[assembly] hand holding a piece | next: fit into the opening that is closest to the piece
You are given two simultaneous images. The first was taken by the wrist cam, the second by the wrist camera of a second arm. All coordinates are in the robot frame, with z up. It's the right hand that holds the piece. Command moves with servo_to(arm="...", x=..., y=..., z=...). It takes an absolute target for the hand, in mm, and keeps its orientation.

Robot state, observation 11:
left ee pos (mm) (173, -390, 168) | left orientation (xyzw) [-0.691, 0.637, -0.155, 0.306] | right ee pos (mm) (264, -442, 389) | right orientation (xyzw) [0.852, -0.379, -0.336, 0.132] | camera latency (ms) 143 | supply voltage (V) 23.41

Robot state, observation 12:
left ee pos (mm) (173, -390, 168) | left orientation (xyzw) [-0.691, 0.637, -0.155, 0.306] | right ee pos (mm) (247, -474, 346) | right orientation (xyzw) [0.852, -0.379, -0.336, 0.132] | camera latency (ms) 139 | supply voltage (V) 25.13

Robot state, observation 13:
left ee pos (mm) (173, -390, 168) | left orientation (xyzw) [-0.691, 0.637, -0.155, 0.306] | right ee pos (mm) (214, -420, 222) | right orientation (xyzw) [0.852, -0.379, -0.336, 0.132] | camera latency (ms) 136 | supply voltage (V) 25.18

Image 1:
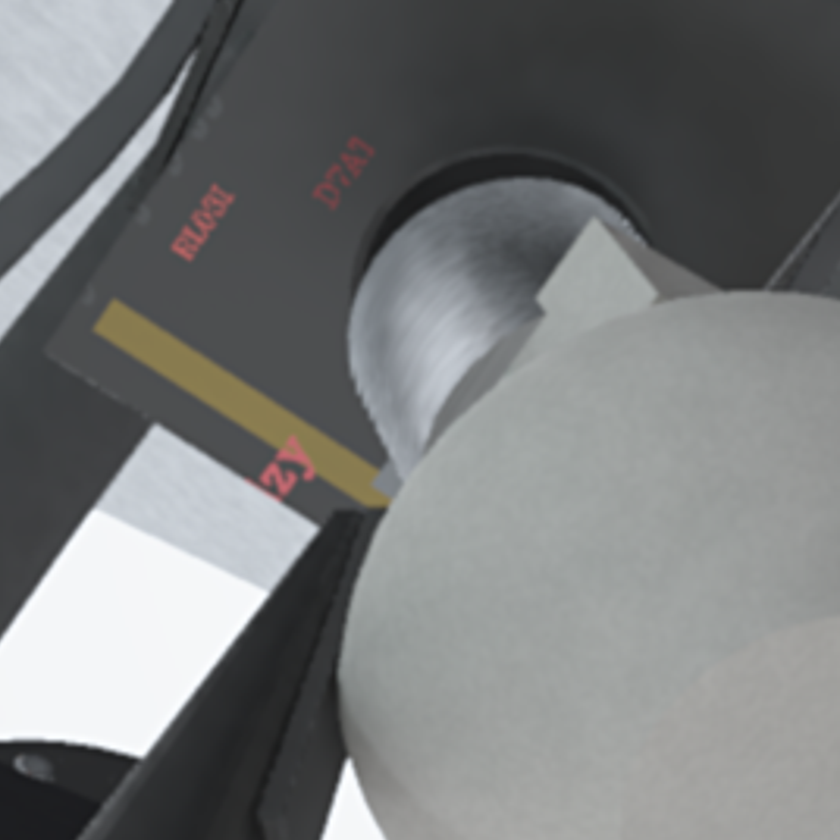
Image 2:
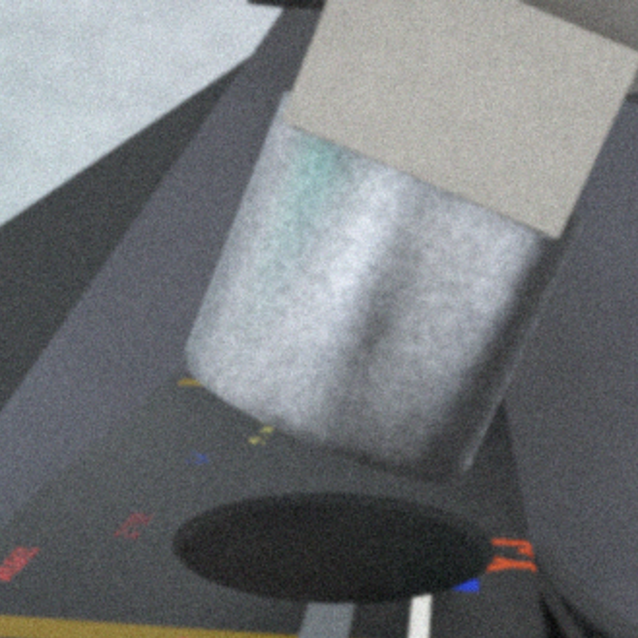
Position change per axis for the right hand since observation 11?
(-50, 22, -167)
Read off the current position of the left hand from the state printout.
(173, -390, 168)
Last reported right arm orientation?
[0.852, -0.379, -0.336, 0.132]
